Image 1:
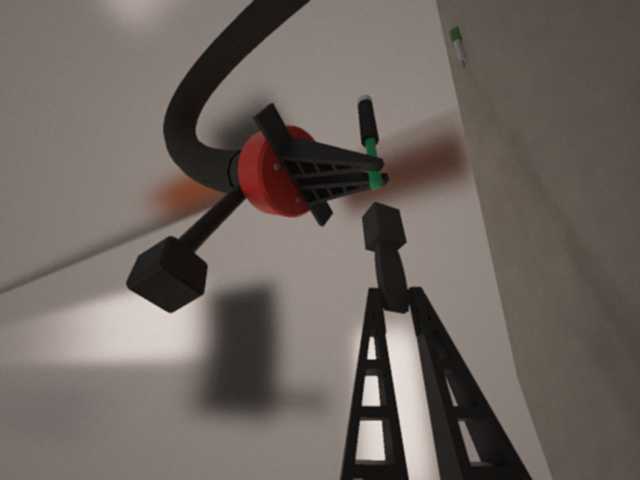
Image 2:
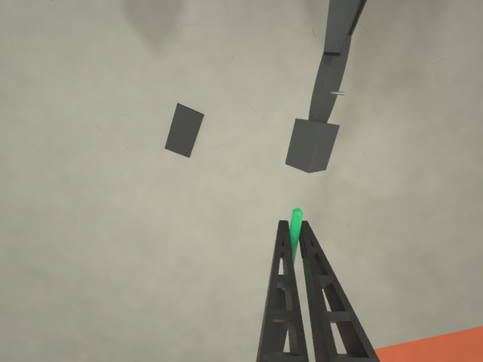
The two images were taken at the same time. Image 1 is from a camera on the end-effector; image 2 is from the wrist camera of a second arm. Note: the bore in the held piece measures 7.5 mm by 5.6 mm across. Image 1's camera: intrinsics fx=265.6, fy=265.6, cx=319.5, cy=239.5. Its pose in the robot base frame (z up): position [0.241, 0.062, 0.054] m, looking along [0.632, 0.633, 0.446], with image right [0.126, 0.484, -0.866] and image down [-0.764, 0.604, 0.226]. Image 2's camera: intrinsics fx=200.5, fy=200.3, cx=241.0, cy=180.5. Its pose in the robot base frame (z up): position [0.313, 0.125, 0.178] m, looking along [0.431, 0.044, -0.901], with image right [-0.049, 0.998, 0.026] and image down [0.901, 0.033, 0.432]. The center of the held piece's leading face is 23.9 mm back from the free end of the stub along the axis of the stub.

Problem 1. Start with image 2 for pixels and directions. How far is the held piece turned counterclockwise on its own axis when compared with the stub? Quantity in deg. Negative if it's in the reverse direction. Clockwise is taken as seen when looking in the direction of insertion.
-43
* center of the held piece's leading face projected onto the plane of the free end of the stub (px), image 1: x=376, y=186
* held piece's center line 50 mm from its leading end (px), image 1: x=394, y=298
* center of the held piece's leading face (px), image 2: x=305, y=167
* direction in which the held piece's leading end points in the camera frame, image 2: [-0.15, 0.92, 0.35]
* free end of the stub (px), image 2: x=298, y=209
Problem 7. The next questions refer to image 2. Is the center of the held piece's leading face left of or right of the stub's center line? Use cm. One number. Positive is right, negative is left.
0.01
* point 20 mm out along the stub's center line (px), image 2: x=304, y=174
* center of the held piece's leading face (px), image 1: x=380, y=213
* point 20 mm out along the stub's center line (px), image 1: x=379, y=208
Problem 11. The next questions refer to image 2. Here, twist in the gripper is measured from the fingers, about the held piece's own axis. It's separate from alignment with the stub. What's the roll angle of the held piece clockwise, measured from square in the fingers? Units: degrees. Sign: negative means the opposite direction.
25
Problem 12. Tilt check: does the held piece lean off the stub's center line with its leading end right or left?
left
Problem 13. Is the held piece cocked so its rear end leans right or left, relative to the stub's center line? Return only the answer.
right
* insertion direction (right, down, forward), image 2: [-0.05, 0.93, 0.36]
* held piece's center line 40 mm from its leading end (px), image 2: x=329, y=77
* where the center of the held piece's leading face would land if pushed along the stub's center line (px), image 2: x=298, y=209
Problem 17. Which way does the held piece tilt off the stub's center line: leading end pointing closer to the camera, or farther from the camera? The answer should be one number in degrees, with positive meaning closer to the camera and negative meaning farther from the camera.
2
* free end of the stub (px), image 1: x=376, y=186
